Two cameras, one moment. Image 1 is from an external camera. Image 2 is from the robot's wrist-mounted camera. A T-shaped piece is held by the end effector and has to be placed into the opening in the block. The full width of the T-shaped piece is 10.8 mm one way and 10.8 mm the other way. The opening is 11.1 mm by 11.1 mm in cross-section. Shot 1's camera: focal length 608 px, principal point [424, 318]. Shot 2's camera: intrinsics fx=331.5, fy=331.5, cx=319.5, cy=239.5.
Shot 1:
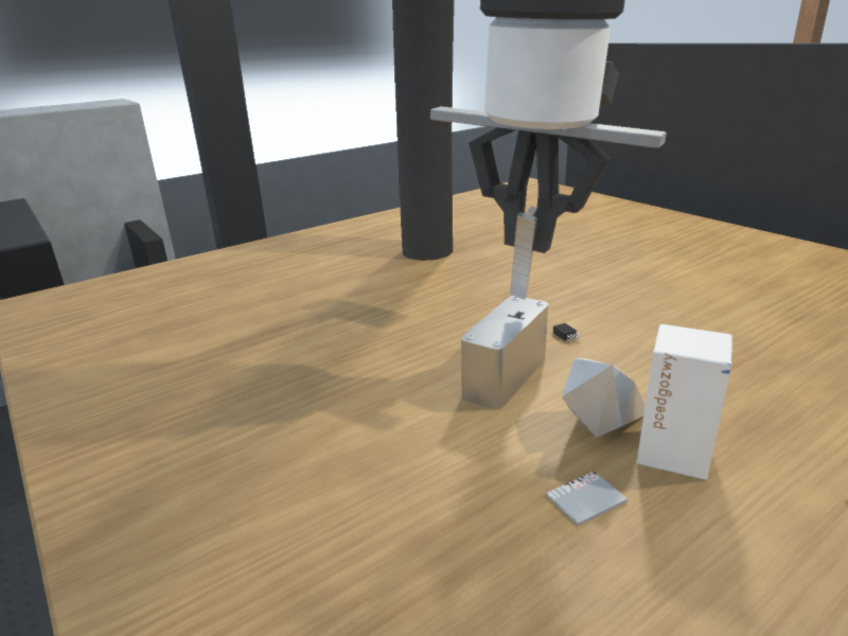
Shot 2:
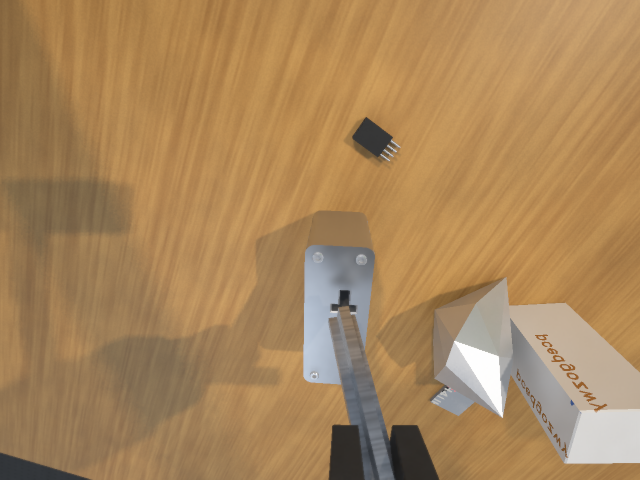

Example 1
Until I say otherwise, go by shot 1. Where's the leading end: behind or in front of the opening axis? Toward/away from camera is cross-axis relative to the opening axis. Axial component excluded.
behind
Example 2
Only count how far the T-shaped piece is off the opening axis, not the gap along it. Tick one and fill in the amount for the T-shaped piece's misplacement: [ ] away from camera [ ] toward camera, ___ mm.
Away from camera, 4.7 mm
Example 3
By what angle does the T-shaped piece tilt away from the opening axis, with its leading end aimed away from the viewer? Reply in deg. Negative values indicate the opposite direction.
27
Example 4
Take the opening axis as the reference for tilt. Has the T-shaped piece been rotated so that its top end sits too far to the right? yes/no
yes
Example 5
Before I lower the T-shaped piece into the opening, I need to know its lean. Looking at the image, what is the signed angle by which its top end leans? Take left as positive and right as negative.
-3°
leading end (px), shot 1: [520, 291]
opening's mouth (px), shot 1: [518, 314]
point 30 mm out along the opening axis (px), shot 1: [520, 272]
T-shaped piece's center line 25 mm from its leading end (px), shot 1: [523, 266]
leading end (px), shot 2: [342, 313]
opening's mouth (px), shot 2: [344, 301]
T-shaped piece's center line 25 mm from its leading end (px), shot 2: [357, 377]
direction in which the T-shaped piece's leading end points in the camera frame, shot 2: [-0.17, -0.74, 0.65]
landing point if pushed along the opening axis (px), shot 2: [342, 292]
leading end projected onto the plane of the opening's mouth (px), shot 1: [519, 311]
